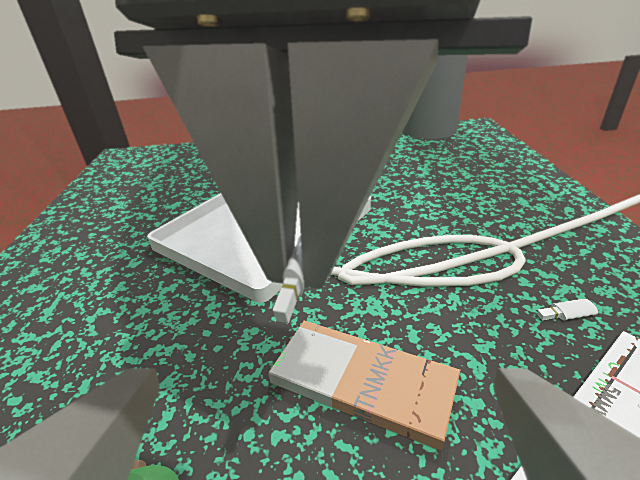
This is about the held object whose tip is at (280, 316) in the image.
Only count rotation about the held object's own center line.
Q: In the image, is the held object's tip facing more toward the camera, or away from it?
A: toward
